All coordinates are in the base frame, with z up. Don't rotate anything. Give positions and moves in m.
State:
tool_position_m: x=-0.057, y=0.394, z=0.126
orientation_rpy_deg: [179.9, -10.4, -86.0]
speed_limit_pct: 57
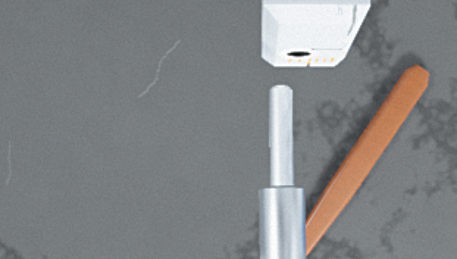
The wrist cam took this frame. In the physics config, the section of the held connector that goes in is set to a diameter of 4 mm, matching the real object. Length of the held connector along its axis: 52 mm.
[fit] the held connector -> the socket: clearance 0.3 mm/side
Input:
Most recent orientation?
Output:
[179.9, -10.4, -86.0]
